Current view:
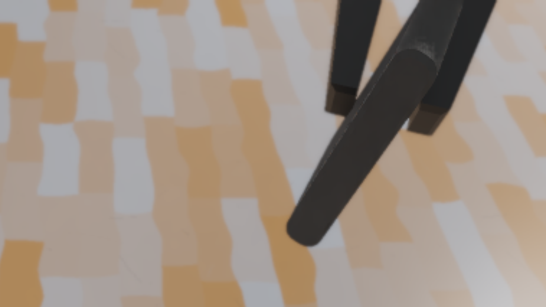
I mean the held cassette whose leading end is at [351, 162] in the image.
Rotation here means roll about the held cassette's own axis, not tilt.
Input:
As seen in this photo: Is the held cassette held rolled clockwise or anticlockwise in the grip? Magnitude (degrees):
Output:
Clockwise, 16.4 deg
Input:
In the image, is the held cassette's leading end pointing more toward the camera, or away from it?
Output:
Toward
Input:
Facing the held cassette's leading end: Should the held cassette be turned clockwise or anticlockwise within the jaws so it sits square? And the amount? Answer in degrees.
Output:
Anticlockwise, 16.4 deg
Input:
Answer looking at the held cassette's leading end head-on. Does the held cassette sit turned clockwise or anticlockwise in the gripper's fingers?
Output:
Clockwise
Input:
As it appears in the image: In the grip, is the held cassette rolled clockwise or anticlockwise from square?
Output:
Clockwise
